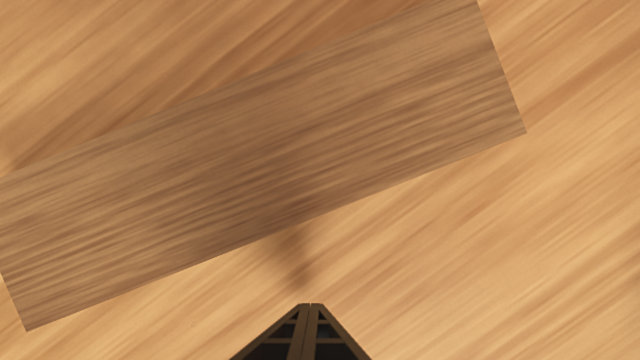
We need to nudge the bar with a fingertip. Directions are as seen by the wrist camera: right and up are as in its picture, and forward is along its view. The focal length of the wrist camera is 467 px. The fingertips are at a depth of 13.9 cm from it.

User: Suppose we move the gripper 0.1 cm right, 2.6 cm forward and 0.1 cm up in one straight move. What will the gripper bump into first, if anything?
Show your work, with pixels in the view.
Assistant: Path of the gripper's tip: [310, 321] to [313, 295]
Height above the table: 1.4 cm to -1.2 cm
After 1.4 cm, a finger hits the table at [323, 289].
Answer: The table
